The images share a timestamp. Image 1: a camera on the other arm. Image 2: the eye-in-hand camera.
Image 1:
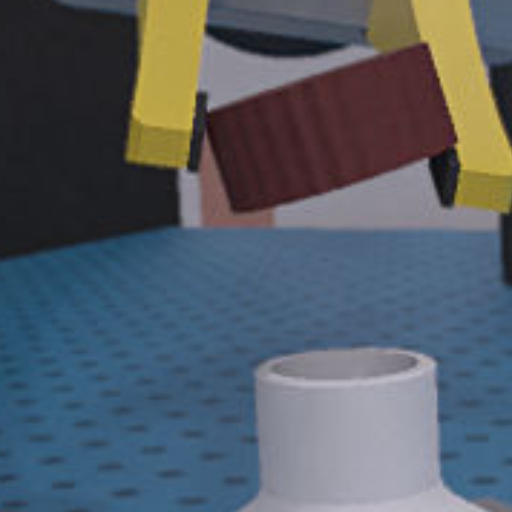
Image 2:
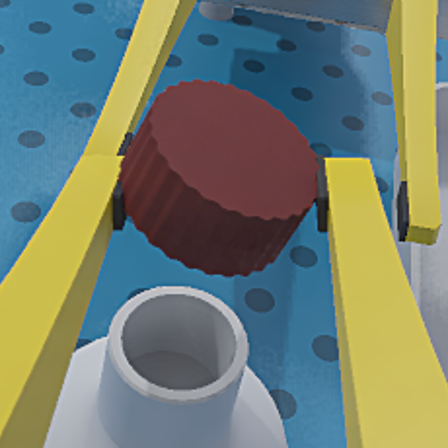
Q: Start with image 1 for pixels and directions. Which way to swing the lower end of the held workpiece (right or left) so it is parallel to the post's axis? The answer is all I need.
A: left
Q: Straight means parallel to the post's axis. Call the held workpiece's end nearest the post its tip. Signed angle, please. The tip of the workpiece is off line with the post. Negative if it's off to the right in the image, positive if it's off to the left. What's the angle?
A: -15°
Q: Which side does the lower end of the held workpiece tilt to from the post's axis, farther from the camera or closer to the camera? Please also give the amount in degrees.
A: farther, 1°
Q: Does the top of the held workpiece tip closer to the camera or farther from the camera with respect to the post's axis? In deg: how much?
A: closer, 1°
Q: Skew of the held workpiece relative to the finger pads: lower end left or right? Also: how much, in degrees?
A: right, 26°
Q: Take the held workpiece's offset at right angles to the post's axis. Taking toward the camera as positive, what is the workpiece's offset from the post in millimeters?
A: 5.9 mm
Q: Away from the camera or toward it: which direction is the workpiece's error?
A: Toward the camera.
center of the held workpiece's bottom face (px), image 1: (345,176)
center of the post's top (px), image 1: (344,364)
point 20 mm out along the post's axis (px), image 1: (337,202)
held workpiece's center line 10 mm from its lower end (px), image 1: (319,95)
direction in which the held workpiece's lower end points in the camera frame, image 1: [0.30, 0.94, 0.16]
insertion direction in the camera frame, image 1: [0.05, 0.99, 0.14]
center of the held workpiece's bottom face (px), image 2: (203,201)
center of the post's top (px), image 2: (179,339)
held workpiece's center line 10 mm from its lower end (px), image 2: (231,155)
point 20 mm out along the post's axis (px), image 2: (200,247)
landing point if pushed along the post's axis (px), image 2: (179,309)
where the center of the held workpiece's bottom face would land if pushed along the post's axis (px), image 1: (354,373)
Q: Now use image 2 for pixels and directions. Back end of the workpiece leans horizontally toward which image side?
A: Right
